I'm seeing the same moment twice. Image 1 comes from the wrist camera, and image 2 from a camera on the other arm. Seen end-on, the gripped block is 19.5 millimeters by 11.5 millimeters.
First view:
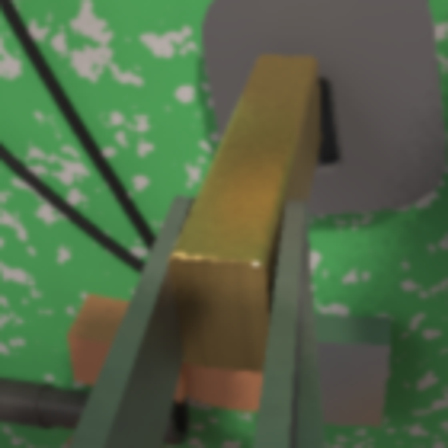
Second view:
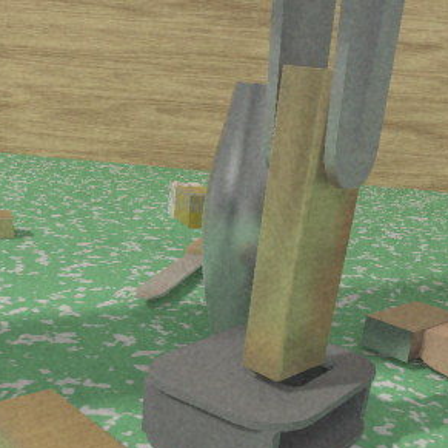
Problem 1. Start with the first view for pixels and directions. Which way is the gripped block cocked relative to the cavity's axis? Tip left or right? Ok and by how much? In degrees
Right, 1.9°

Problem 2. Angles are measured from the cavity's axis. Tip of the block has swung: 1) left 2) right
2

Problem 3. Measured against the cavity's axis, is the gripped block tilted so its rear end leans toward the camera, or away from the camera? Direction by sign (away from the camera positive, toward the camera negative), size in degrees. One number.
+0.4

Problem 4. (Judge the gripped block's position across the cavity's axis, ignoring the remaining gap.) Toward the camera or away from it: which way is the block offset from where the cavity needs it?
Toward

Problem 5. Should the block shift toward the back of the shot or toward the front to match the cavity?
Toward the back

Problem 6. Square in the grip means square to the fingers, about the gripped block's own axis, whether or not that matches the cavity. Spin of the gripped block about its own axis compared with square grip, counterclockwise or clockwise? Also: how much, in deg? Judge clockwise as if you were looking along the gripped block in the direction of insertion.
0.0°

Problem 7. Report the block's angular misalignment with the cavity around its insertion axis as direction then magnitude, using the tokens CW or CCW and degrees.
CW 5.7

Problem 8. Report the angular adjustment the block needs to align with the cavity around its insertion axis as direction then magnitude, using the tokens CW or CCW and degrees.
CCW 5.7

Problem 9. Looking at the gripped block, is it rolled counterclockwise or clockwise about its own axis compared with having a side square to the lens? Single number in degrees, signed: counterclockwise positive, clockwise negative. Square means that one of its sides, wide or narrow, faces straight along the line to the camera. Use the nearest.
+16.6

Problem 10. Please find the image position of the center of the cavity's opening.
(301, 127)

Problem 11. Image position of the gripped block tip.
(289, 100)

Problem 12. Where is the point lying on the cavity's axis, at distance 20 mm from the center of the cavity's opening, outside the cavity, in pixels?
(292, 180)

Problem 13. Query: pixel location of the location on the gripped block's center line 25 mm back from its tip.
(269, 167)

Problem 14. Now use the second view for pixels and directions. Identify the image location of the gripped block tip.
(283, 363)

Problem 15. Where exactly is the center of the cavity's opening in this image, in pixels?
(295, 366)

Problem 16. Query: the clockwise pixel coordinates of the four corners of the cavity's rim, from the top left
(252, 370), (294, 349), (336, 363), (295, 386)

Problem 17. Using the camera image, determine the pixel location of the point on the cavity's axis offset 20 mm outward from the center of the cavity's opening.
(306, 290)

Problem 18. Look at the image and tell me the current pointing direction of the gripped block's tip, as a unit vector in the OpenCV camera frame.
[-0.10, 0.89, 0.45]

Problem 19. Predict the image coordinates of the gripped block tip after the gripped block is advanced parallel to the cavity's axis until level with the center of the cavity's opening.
(281, 376)

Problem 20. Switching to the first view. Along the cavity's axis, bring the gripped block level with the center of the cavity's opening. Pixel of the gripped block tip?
(291, 92)

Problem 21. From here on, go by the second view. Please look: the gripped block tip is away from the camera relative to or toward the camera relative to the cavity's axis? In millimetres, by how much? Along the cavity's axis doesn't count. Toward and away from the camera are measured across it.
Toward, 7.4 mm

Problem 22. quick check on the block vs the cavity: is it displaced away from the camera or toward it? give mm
toward the camera, 7.4 mm
